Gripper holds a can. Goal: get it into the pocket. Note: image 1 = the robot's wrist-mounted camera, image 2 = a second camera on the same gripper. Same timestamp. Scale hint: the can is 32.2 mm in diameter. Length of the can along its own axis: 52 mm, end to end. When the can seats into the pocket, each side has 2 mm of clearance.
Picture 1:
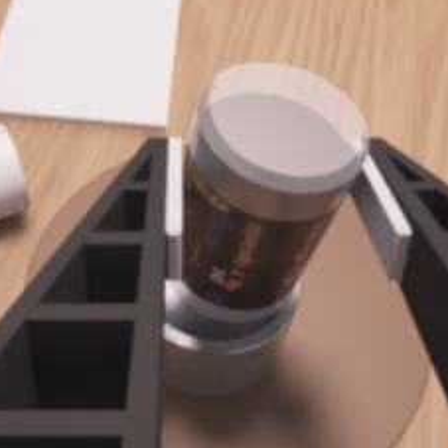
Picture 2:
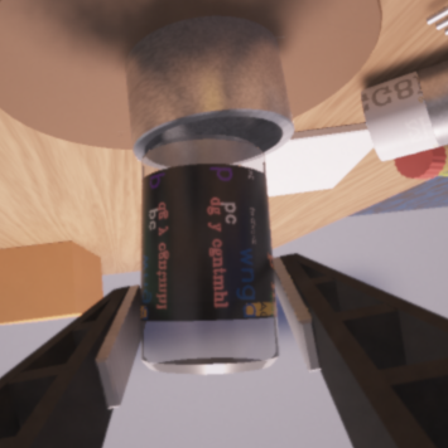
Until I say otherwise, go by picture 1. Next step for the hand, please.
Tilt the can's rear end 5.5° left, pivoting on its leading end. Move the can 2.8 mm left and 1.6 mm towards the camera. Then slide it straight in.
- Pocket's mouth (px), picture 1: (214, 271)
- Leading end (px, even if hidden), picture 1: (227, 264)
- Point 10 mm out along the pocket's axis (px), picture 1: (218, 247)
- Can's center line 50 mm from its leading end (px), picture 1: (284, 121)
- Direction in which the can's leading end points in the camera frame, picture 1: [-0.16, 0.63, 0.76]
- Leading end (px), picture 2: (203, 154)
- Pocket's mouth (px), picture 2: (213, 146)
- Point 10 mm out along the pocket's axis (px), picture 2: (219, 182)
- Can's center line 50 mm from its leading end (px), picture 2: (209, 356)
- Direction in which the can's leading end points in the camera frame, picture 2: [-0.03, -0.97, 0.26]
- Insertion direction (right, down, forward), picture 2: [-0.13, -0.96, 0.26]
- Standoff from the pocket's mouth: 1.5 mm
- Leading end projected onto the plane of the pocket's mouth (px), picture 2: (202, 149)
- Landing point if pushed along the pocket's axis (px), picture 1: (227, 267)
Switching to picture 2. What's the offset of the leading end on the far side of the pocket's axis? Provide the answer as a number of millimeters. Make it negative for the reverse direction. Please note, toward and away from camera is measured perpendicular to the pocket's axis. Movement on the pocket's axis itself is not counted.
1.1
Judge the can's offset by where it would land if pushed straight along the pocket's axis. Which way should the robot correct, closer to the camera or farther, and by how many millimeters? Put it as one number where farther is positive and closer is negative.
-1.1 mm
